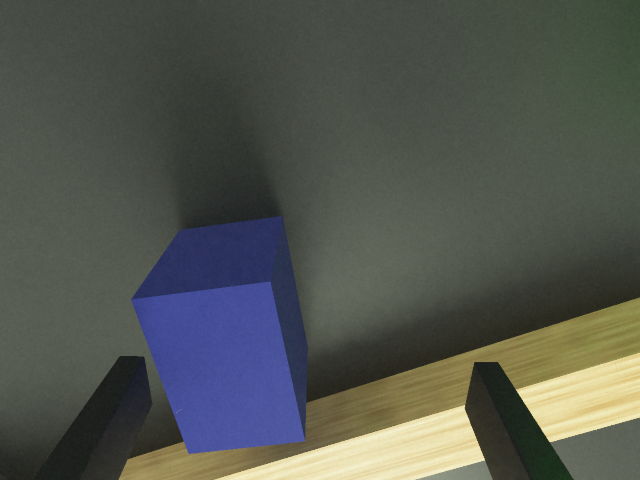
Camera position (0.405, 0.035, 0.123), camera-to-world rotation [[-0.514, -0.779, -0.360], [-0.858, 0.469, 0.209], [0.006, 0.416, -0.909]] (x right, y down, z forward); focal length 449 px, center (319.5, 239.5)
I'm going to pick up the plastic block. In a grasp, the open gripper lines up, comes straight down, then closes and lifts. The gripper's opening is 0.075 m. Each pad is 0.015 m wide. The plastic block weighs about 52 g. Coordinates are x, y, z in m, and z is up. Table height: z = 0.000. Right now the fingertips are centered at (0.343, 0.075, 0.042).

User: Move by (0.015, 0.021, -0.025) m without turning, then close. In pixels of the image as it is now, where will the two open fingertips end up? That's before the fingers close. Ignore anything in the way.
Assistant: (86, 314) and (352, 319)

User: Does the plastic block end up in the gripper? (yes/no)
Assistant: yes
